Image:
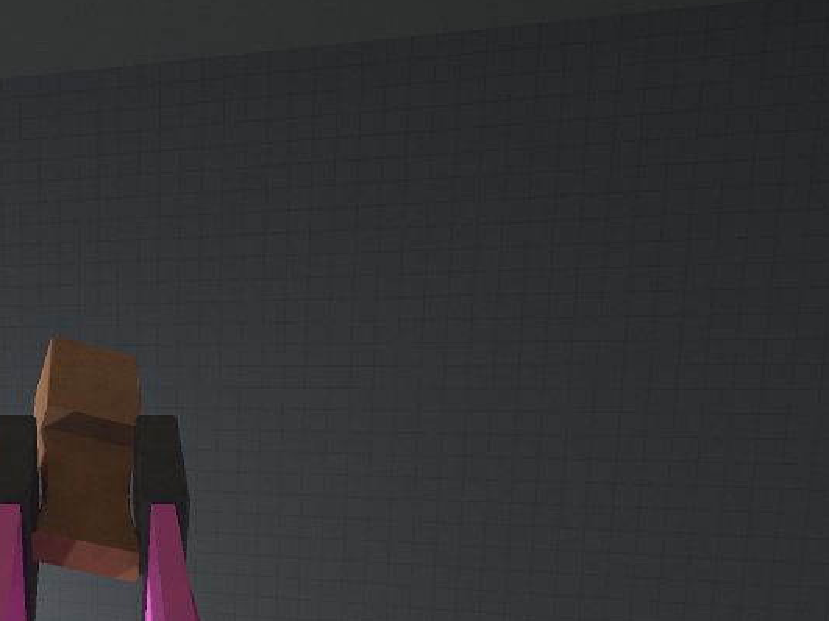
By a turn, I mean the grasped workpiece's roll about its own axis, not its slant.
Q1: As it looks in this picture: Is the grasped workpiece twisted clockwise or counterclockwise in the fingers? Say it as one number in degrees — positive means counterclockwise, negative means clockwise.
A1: -16
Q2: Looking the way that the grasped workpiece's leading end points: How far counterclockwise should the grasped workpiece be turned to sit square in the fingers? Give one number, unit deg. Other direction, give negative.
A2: +16
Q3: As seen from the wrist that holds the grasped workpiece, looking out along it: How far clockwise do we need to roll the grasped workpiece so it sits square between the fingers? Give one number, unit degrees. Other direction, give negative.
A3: -16
